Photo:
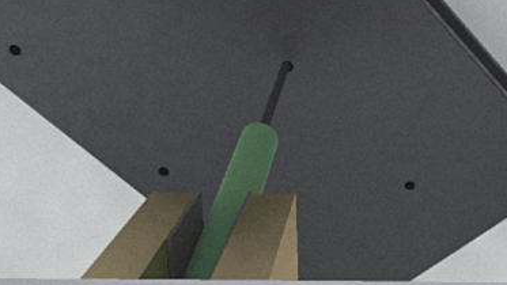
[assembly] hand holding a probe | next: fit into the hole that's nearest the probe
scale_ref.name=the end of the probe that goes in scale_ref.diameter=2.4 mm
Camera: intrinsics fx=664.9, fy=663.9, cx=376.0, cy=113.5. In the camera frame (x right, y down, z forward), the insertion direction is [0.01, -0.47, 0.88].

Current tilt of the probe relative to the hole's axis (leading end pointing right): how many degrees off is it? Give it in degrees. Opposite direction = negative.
1
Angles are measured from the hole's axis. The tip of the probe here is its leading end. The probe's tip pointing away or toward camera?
toward
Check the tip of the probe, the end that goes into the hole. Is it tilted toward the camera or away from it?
Toward the camera
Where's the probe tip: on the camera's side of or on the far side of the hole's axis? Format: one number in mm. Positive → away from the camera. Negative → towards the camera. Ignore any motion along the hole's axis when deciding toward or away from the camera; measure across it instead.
-1.6
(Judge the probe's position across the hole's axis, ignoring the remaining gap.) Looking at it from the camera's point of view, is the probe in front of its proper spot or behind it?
front
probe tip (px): [286, 61]
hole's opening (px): [287, 66]
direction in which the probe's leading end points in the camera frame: [0.05, -0.53, 0.84]
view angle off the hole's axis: 25 deg
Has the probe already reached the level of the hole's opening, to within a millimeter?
yes
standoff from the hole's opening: 0.4 mm
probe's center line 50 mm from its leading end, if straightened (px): [258, 154]
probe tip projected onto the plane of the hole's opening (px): [287, 61]
